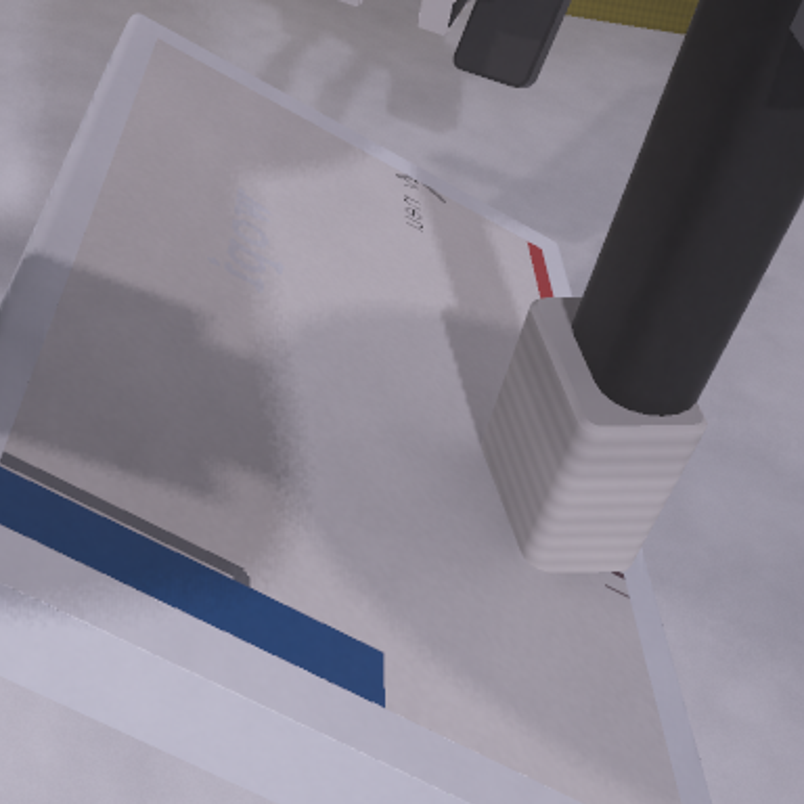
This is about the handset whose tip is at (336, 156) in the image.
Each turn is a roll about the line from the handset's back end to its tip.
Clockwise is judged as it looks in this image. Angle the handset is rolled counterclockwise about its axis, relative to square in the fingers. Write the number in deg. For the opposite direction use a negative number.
-26

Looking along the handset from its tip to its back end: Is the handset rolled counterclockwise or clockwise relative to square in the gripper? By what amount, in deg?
26 deg counterclockwise

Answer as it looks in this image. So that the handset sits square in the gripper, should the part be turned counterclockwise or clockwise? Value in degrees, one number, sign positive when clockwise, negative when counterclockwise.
-26

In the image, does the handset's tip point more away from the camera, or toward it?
away

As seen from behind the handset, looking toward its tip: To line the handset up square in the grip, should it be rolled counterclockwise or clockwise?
counterclockwise
